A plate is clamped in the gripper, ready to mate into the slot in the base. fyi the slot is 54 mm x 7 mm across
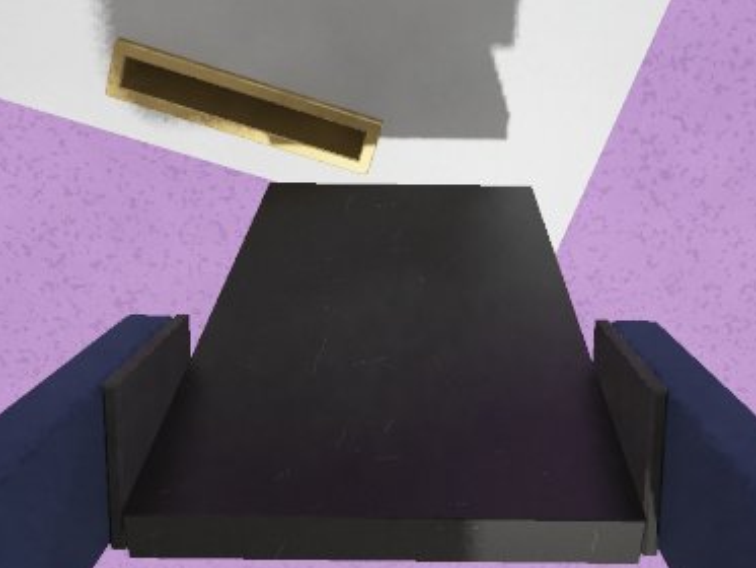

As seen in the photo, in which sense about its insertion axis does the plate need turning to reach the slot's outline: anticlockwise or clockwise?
clockwise
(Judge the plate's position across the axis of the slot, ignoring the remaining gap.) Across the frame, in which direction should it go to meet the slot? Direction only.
left
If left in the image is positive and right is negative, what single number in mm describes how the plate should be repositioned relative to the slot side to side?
+37 mm
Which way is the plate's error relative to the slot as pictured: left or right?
Right
